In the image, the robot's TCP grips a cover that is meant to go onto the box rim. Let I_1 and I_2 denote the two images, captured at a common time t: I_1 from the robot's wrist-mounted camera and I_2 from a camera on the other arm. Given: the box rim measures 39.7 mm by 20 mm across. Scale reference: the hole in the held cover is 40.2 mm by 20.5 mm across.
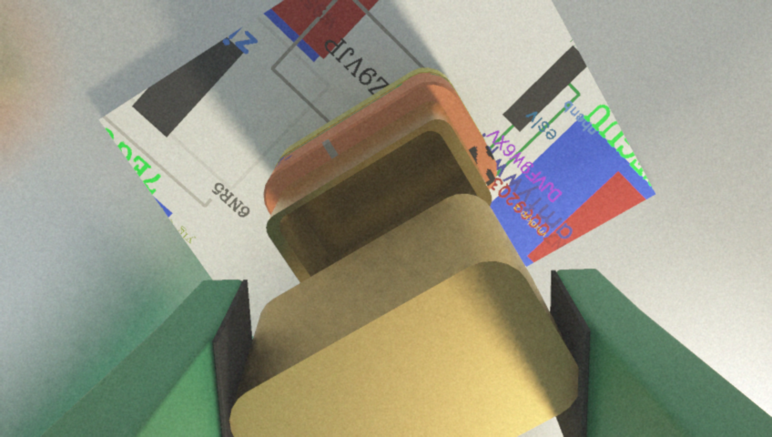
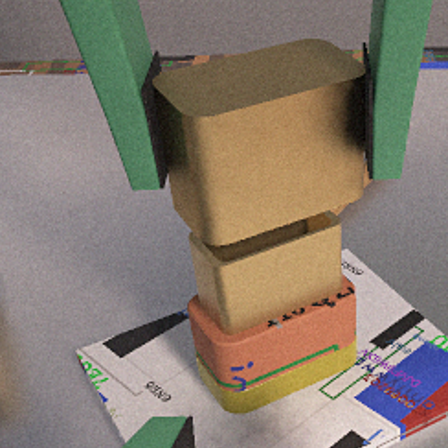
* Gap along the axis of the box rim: 16.2 mm
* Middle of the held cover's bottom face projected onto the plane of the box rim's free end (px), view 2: [274, 252]
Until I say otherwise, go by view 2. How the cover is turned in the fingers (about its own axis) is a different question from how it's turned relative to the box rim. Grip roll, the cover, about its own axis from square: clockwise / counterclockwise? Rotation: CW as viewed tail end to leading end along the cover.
Counterclockwise
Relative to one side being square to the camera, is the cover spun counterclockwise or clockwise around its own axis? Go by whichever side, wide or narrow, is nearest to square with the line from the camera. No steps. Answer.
Counterclockwise
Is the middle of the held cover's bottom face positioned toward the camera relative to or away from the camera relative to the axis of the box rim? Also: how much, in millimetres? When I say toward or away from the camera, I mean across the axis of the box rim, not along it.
Toward, 12.4 mm
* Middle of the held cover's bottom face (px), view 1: [396, 307]
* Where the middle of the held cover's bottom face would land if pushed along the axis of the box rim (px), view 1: [395, 275]
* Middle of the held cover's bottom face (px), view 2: [269, 198]
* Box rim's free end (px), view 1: [378, 214]
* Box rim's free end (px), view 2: [265, 228]
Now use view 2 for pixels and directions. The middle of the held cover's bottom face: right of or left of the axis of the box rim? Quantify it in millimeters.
Right, 1.9 mm
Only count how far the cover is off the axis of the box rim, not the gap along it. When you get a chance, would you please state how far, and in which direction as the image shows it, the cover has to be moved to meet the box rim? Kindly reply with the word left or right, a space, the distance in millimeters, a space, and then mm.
left 1.9 mm
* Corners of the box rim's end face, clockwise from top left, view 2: [184, 233], [308, 192], [345, 222], [215, 269]
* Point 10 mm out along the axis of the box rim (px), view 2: [261, 196]
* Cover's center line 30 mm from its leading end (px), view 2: [261, 82]
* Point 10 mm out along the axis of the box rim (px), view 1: [377, 229]
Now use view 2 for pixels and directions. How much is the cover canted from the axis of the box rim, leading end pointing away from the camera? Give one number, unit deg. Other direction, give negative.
2
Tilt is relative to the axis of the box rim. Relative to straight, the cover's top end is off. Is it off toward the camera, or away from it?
toward
